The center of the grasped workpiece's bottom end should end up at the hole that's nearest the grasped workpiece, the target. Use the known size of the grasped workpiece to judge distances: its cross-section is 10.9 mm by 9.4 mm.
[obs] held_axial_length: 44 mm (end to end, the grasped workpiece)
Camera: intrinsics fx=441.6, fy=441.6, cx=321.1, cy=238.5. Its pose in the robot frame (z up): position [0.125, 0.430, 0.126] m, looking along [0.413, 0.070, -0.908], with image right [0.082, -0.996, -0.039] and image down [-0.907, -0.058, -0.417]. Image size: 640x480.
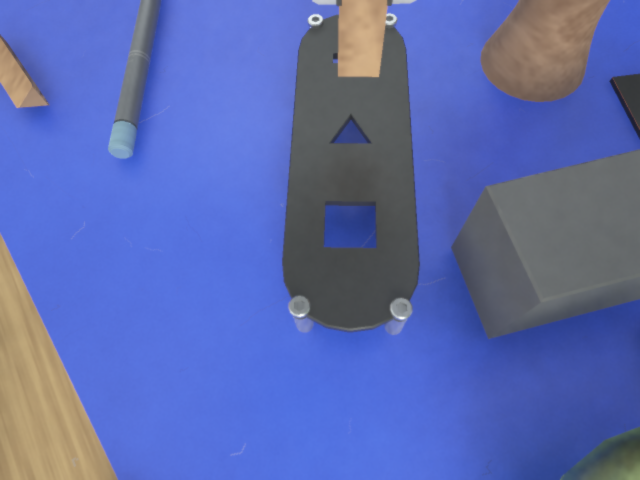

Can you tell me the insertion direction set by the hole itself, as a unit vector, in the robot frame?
[0.00, 0.00, -1.00]
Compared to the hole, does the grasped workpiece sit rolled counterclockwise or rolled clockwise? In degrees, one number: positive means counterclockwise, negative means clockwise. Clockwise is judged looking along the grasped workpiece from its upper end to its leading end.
0
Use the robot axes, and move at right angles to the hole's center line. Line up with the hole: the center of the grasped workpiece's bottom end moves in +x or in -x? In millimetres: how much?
-x, 6.7 mm
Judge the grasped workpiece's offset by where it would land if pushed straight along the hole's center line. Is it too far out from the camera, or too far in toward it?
Too far out from the camera, 6.6 mm.
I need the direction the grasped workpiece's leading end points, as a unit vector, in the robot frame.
[-0.02, 0.02, -1.00]
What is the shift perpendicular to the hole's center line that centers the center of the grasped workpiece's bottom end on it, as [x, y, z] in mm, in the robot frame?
[-6.7, 1.2, 0.0]
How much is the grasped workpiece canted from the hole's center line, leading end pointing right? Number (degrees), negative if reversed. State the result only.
-1
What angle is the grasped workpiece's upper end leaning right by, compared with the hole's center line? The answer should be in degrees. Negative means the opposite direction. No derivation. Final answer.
1
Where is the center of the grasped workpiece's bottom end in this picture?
(358, 69)
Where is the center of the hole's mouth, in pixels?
(351, 132)
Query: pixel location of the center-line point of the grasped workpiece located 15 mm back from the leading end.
(361, 20)
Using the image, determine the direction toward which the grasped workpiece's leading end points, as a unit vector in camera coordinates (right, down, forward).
[0.02, 0.43, 0.90]
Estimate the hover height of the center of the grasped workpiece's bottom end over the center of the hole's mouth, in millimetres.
18.7 mm
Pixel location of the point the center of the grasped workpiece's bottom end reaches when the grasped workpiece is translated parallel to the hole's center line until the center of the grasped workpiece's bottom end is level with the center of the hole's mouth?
(356, 115)
